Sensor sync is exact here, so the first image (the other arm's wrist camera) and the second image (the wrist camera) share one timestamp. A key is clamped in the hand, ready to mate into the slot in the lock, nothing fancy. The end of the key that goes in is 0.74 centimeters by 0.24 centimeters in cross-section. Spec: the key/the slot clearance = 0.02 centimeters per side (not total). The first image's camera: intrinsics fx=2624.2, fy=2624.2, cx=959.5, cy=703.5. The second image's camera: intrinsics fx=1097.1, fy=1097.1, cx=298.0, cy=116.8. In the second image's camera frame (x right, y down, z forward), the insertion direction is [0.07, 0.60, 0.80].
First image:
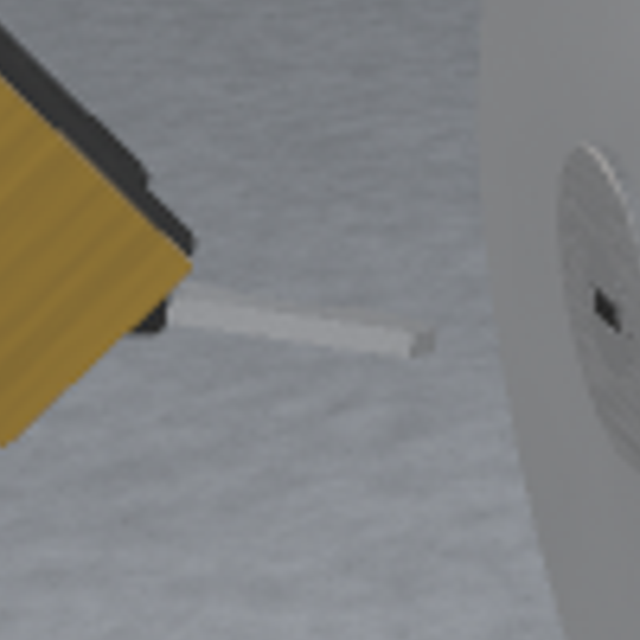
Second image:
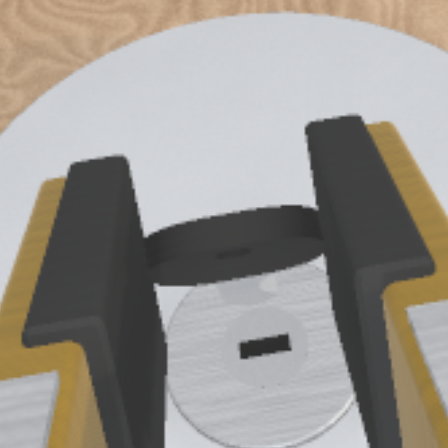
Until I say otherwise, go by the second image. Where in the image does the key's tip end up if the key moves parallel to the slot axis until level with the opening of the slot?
[265, 347]
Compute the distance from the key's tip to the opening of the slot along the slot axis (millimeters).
17.2 mm
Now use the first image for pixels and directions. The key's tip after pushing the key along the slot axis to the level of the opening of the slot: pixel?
[606, 307]
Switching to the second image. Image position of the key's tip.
[253, 295]
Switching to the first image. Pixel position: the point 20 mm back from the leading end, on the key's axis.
[218, 307]
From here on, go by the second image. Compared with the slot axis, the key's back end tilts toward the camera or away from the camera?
Toward
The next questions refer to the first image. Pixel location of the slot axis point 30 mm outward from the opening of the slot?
[297, 366]
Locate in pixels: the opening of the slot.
[607, 309]
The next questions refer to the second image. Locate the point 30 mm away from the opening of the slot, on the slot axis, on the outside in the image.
[243, 248]
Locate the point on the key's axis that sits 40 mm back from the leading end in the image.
[231, 238]
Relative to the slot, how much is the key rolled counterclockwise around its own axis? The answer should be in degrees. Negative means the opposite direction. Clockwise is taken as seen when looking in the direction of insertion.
0
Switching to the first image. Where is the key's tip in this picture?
[432, 339]
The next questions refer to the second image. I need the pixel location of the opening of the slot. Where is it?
[264, 346]
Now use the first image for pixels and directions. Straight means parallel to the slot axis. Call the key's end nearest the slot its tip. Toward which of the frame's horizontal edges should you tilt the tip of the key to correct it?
Toward the top edge
